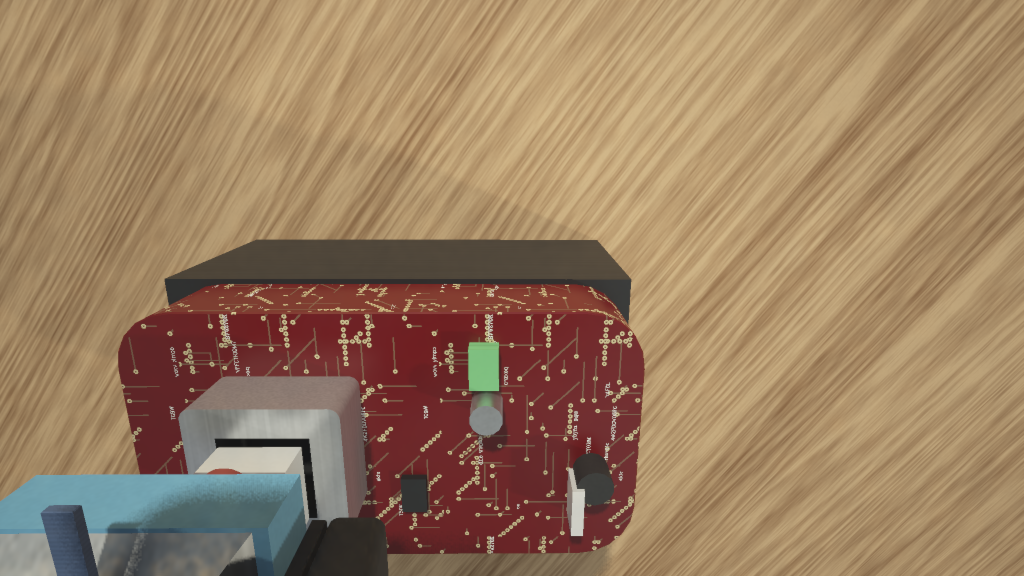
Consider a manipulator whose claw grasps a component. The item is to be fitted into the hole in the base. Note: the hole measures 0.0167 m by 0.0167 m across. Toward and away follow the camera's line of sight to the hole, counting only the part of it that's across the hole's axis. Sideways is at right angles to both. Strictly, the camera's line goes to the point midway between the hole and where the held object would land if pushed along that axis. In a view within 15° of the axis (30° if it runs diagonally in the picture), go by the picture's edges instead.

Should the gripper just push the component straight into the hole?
Yes. It's lined up and straight, so push it straight in.
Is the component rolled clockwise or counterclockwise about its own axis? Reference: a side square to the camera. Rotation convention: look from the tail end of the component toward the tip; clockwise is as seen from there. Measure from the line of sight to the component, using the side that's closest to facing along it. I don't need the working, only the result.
counterclockwise
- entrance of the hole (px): [267, 479]
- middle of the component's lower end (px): [266, 481]
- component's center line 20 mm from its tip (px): [207, 566]
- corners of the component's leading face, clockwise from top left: [221, 447], [300, 447], [308, 513], [232, 514]
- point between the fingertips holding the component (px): [197, 568]
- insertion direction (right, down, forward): [-0.01, -0.27, 0.96]
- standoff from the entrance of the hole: 1 mm
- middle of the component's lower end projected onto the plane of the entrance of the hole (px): [267, 479]
